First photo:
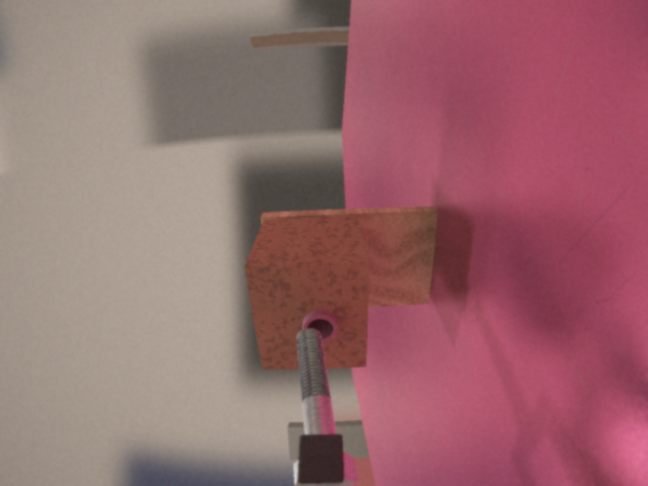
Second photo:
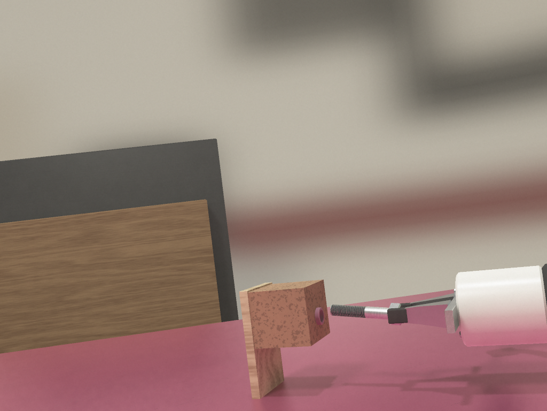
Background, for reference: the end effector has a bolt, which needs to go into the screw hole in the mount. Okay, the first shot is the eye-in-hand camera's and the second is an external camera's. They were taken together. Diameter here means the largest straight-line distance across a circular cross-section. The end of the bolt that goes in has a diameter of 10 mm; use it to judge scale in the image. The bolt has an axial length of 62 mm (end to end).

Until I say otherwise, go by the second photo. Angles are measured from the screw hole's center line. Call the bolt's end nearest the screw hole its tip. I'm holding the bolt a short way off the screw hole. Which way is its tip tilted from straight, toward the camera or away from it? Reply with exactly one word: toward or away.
away
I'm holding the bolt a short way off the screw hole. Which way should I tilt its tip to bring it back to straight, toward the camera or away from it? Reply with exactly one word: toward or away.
toward
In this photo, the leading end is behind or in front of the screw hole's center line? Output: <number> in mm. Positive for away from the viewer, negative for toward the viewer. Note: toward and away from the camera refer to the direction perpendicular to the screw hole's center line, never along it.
2.9
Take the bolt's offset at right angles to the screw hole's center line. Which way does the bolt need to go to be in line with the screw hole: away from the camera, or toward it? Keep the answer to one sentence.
It needs to go toward the camera.
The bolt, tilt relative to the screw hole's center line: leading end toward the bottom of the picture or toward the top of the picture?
Up
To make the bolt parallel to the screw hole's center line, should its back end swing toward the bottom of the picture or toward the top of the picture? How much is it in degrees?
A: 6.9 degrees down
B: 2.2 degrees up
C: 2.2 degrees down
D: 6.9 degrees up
D
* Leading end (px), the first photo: [309, 336]
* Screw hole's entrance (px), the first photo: [320, 329]
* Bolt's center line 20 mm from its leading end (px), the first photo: [313, 376]
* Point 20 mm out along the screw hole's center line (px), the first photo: [319, 362]
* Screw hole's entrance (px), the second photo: [321, 315]
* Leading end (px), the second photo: [332, 309]
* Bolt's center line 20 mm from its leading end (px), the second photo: [353, 311]
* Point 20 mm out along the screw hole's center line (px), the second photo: [344, 314]
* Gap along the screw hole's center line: 8.9 mm
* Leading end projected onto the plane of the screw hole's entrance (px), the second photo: [322, 310]
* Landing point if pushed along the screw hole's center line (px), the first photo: [309, 322]
